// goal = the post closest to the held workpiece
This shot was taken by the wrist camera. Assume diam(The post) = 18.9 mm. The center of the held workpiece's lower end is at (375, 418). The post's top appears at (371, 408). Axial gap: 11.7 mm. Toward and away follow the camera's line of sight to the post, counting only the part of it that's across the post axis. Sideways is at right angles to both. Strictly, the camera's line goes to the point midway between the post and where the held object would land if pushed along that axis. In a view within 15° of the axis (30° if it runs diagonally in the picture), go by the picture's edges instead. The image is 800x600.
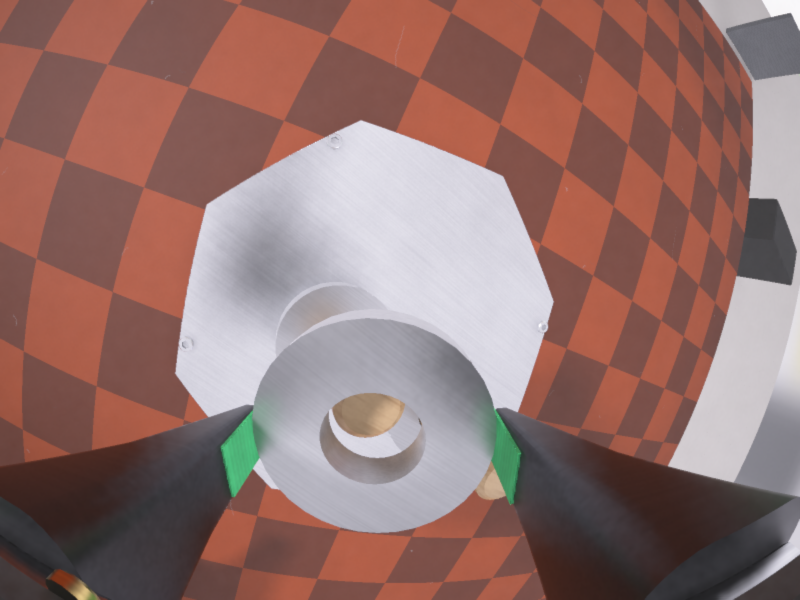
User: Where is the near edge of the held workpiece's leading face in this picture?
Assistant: (327, 318)
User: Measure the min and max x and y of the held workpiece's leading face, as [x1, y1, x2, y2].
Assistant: [269, 309, 484, 504]
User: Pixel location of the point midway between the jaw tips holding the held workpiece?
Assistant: (374, 431)
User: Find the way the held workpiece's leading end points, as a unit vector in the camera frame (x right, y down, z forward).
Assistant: [0.00, -0.13, 0.99]
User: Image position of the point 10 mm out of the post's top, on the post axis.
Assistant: (382, 427)
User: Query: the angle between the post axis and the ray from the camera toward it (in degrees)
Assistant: 29
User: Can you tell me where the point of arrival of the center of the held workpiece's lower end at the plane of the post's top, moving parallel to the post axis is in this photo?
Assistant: (363, 396)
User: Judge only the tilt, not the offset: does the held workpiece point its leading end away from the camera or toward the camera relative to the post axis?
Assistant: Away
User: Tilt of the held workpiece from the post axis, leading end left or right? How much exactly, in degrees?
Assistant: 15° right
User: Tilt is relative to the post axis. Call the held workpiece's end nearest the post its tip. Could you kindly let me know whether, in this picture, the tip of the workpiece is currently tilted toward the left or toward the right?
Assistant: The tip is tilted toward the right.
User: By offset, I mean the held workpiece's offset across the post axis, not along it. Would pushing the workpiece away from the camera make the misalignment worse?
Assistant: No
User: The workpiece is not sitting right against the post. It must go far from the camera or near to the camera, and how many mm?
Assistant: Far from the camera, by 4.1 mm.
